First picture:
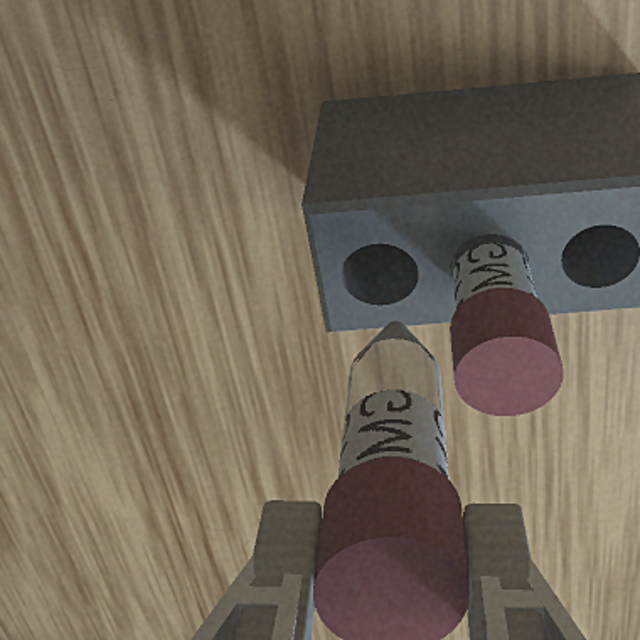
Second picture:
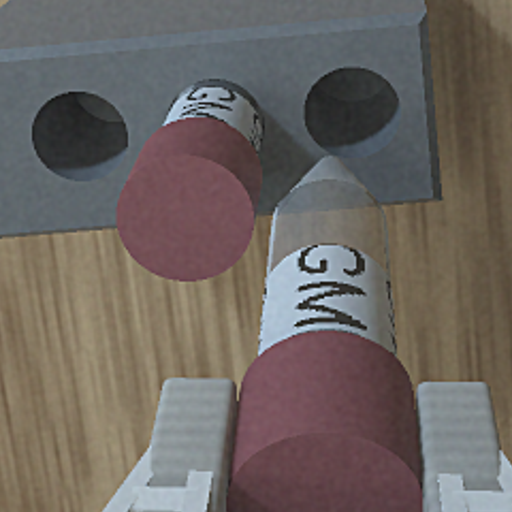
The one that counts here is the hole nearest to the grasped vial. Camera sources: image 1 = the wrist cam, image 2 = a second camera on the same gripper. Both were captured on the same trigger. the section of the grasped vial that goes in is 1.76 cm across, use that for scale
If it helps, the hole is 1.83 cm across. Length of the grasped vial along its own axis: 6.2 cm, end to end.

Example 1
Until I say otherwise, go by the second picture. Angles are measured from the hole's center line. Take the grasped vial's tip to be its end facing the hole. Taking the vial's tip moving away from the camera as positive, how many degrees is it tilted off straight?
-8°
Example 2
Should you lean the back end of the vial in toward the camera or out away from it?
toward
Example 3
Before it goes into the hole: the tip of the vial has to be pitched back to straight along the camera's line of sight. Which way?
Away from the lens
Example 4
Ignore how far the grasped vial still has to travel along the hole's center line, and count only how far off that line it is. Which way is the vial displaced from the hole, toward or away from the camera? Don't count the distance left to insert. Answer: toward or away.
away
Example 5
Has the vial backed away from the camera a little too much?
Yes
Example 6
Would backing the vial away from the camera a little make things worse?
Yes
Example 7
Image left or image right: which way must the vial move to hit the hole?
Image right
